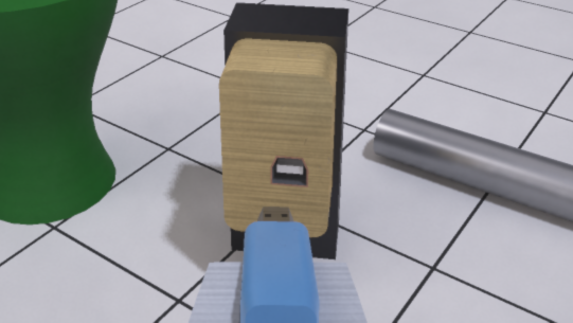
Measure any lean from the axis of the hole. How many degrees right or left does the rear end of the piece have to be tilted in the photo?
5° left.
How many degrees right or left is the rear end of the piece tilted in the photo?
5° right.
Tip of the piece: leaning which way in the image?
Left
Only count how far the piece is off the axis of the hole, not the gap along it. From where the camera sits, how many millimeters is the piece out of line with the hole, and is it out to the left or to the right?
0.9 mm, to the left
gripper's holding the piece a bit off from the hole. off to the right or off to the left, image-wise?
to the left
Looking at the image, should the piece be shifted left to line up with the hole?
No
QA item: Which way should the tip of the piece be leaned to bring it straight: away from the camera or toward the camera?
The tip should be leaned 21° toward the camera.
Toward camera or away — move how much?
1.2 mm toward the camera.
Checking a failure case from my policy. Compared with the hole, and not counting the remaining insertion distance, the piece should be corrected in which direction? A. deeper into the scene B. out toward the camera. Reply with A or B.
B
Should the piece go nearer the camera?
Yes
